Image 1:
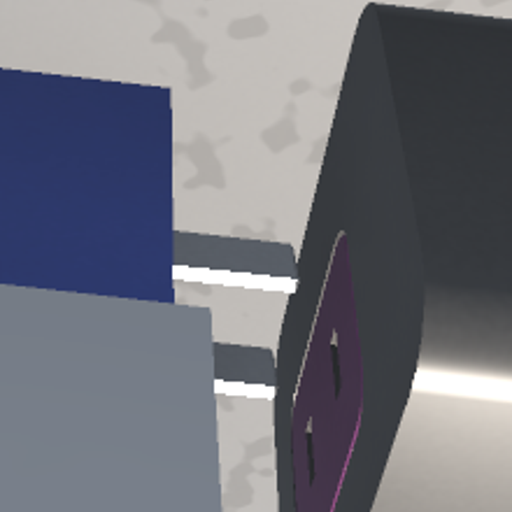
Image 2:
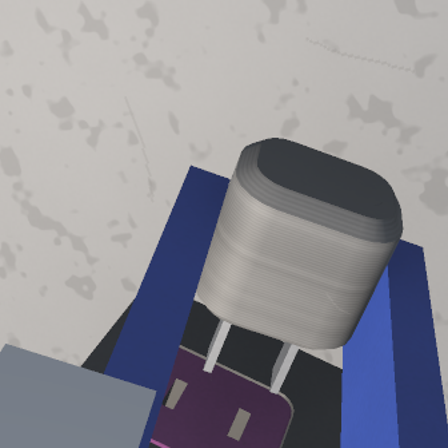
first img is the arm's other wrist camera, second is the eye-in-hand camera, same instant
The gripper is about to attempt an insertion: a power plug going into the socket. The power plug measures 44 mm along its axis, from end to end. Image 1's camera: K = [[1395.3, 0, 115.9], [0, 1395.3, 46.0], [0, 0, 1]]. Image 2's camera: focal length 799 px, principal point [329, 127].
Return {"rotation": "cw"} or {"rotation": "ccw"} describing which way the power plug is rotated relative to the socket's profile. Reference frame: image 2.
{"rotation": "ccw"}
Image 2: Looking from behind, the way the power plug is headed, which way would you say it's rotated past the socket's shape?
Counterclockwise.
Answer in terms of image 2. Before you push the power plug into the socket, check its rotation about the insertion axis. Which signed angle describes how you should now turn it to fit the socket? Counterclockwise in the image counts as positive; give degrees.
-10.6°
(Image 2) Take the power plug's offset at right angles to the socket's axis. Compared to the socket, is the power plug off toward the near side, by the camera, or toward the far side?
Toward the far side, 8.0 mm.
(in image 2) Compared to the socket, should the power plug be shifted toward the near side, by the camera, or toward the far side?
Toward the near side, 8.0 mm.
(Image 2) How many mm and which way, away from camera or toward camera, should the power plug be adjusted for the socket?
8.0 mm toward the camera.
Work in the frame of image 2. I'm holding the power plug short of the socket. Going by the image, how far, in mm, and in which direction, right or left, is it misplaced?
3.2 mm, right
